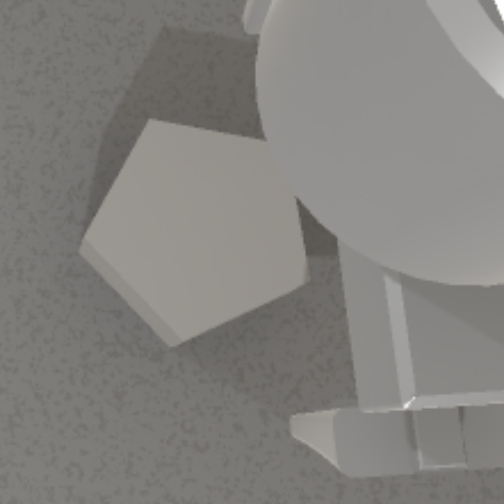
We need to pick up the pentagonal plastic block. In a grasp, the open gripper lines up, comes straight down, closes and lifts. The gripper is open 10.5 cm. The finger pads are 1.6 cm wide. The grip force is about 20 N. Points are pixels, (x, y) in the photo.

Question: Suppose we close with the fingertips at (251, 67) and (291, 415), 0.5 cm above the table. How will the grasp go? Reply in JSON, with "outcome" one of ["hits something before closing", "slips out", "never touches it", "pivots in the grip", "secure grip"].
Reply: {"outcome": "secure grip"}
